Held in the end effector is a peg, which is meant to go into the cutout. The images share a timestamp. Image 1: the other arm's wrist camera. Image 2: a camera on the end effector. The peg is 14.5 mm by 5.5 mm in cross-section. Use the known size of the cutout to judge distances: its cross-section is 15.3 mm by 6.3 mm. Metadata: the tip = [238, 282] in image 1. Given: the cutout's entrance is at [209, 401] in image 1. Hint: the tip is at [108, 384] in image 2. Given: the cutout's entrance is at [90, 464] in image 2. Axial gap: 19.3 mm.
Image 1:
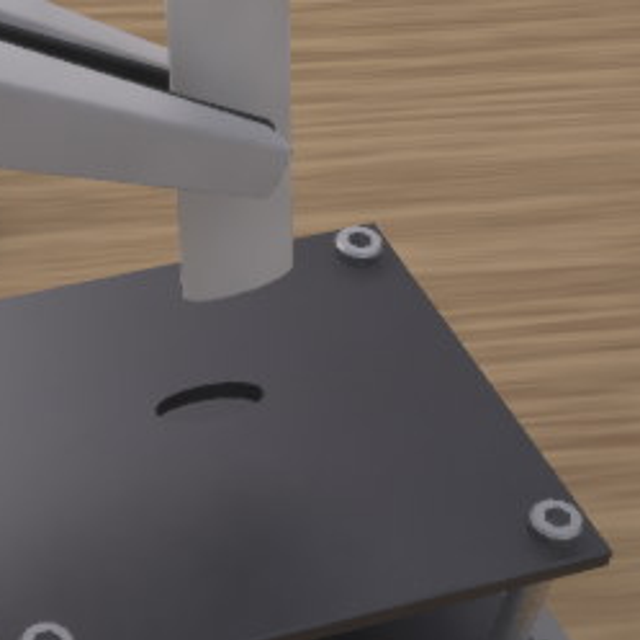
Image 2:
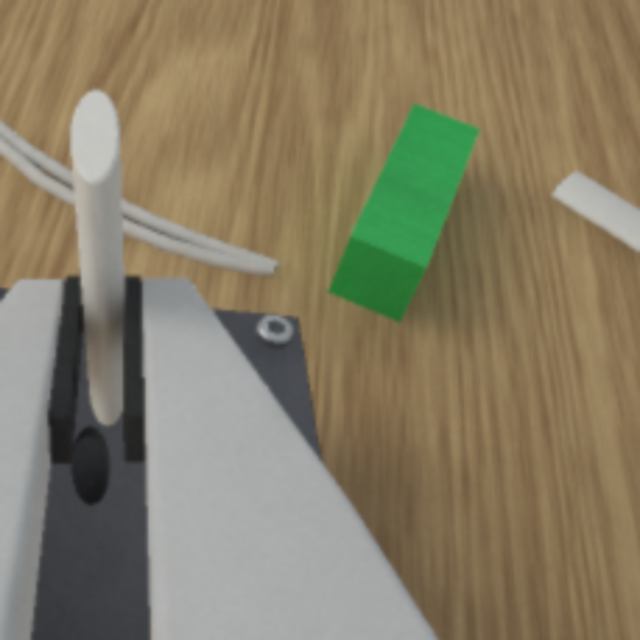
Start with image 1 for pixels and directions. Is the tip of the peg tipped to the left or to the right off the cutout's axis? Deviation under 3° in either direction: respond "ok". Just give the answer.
right

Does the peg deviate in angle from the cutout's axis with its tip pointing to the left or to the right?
right

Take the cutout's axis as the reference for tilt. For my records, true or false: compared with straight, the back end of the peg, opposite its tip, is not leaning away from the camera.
False

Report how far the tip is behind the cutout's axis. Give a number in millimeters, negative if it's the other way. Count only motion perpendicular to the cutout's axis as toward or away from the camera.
0.4
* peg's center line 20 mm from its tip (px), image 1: [232, 132]
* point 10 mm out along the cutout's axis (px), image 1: [221, 342]
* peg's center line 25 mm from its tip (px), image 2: [102, 280]
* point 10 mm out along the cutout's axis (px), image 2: [99, 426]
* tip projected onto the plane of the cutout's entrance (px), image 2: [90, 460]
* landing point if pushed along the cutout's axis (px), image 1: [215, 400]
